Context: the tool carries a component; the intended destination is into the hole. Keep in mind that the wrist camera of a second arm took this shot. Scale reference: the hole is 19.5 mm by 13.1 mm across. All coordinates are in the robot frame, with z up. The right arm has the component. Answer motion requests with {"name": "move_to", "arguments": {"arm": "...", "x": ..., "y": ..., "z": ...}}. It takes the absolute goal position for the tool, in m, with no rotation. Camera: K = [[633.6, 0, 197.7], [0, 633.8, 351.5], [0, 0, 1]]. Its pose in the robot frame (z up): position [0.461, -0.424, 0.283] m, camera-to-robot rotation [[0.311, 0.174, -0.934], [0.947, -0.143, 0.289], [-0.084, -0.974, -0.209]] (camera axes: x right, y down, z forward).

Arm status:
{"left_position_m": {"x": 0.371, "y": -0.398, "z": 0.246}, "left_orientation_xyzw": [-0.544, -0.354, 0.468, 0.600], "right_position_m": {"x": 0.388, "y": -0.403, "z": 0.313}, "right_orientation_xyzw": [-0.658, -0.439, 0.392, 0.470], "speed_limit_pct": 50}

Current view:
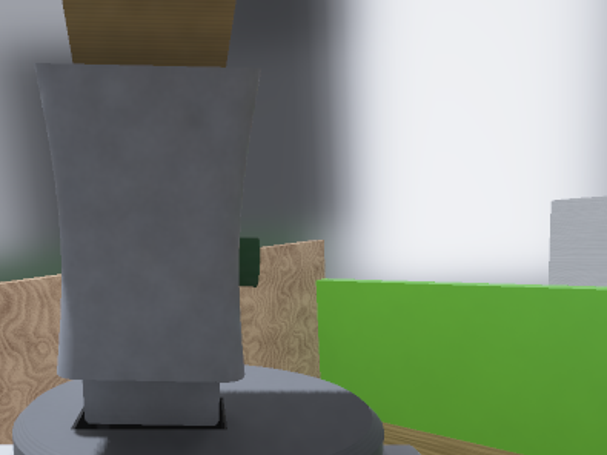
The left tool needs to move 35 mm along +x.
{"name": "move_to", "arguments": {"arm": "left", "x": 0.406, "y": -0.398, "z": 0.246}}

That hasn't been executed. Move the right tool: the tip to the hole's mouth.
{"name": "move_to", "arguments": {"arm": "right", "x": 0.387, "y": -0.403, "z": 0.312}}
